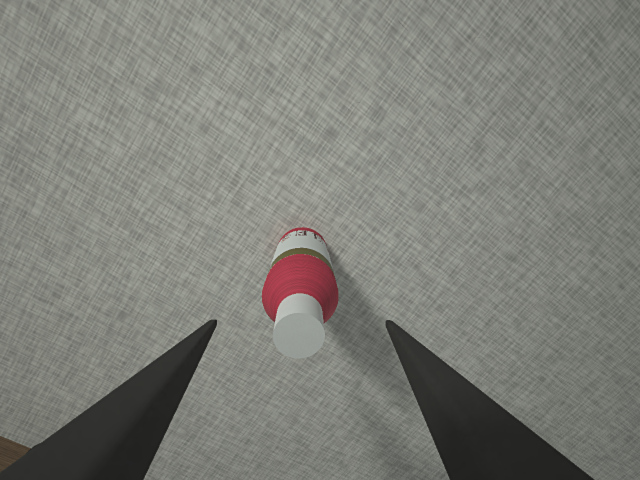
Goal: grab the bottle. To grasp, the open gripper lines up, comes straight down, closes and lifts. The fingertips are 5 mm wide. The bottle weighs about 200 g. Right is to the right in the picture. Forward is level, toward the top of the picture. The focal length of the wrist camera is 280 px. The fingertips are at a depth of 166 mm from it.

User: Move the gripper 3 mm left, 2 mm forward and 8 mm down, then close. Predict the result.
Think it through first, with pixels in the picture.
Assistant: Open fingertips: (216, 312) and (377, 313)
Their height above the table: 130 mm
Way in: clear.
The fingers overlap it by 24 mm from their tips.
Width at the pads: 27 mm
Once gripped, the pads press on it head-on.
Weight: about 200 g
Center of mass: (301, 274), 1 mm horizontally from the middle of where it's gripped
The pads can hold that.
Answer: It's held firmly, and lifts cleanly.
